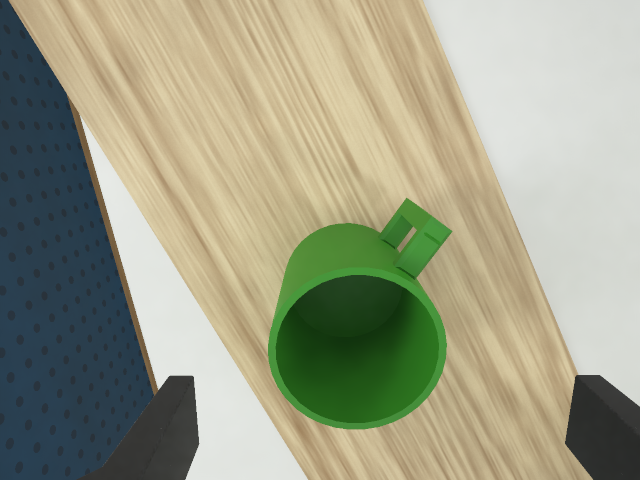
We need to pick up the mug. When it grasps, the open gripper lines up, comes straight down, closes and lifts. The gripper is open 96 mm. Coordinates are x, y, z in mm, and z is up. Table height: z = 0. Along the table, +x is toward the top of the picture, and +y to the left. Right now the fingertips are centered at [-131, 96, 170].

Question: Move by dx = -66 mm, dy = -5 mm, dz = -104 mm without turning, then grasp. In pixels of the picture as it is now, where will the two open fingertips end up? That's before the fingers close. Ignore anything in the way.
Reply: [269, 396] and [452, 395]

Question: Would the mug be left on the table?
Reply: Yes
